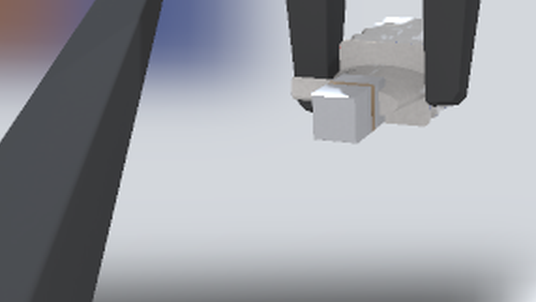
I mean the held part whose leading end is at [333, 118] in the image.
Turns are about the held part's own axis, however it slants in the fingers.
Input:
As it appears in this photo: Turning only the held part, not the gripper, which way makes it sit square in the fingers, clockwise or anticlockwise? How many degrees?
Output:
7 degrees anticlockwise
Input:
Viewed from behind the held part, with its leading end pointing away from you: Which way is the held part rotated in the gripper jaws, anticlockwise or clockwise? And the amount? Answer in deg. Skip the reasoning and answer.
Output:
7 degrees anticlockwise
